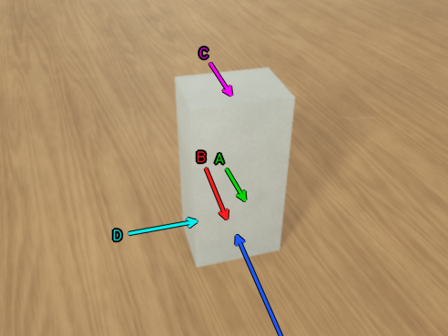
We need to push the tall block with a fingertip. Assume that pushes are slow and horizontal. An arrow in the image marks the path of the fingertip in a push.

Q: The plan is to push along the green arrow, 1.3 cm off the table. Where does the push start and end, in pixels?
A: From (226, 169) to (244, 199)

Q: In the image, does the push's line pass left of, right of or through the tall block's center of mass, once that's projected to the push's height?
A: Right of it

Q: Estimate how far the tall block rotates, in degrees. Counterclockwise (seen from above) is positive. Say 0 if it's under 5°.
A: -14
